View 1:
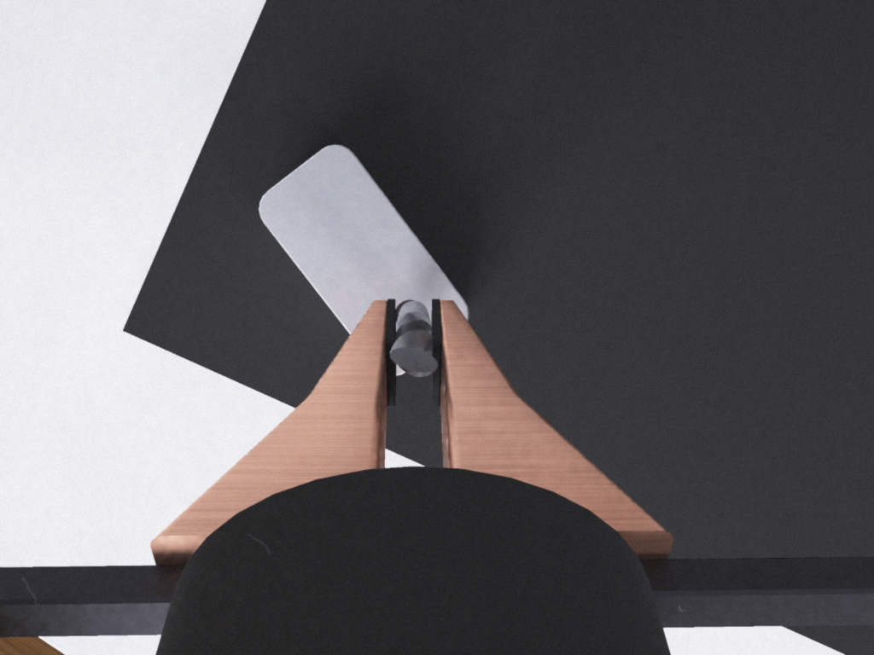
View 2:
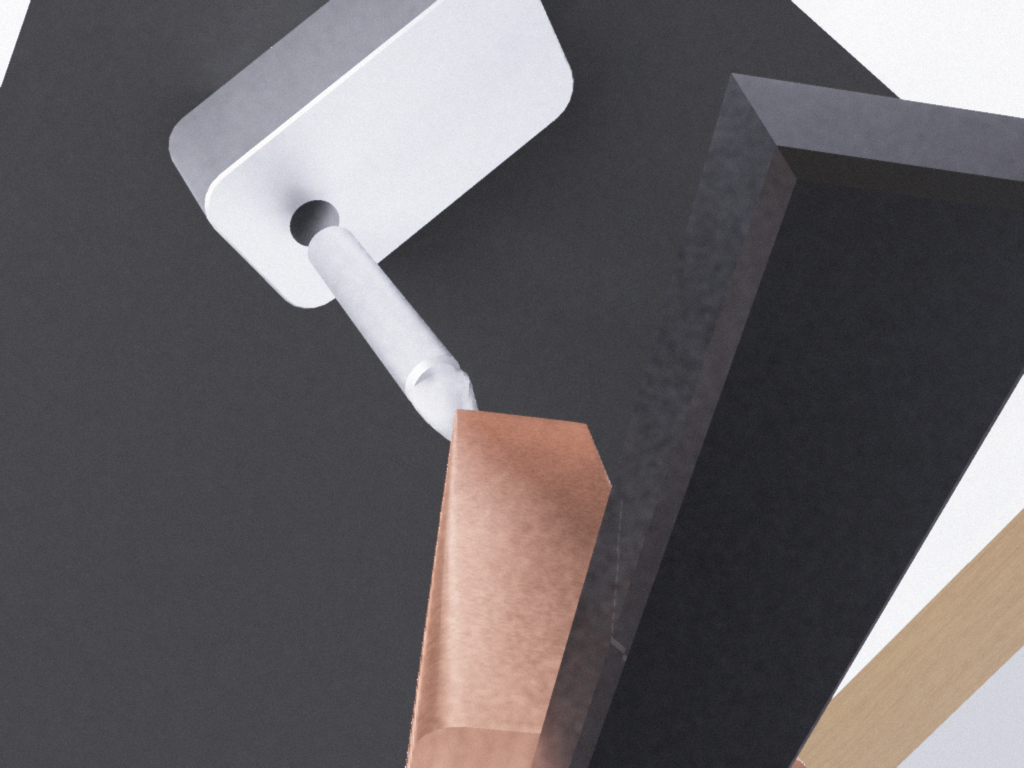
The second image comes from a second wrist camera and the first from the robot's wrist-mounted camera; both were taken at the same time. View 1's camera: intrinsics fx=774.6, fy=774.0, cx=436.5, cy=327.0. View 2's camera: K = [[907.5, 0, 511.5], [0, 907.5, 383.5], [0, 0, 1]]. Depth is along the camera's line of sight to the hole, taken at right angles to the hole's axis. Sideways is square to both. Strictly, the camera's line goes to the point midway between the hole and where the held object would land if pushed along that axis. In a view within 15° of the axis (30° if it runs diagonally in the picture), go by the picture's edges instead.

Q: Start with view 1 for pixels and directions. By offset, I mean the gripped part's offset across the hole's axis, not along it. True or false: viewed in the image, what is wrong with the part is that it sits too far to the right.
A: True
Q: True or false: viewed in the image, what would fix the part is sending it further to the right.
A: False
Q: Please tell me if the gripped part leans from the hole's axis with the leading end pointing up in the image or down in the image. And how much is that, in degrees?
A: 0.0 degrees
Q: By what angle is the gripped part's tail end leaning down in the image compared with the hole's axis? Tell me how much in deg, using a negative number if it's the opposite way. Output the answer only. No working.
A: 0.0
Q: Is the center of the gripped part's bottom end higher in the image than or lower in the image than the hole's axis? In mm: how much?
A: higher, 0.4 mm
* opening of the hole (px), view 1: [409, 315]
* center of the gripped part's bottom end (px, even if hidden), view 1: [413, 315]
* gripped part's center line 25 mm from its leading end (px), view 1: [413, 324]
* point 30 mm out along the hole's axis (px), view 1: [409, 325]
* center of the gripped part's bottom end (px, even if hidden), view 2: [330, 246]
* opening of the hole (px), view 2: [315, 223]
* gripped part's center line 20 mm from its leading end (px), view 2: [379, 310]
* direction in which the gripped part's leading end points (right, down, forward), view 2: [-0.49, -0.57, 0.66]
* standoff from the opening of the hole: 6.1 mm
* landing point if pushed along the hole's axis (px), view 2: [316, 229]
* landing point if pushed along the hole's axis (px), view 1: [413, 313]
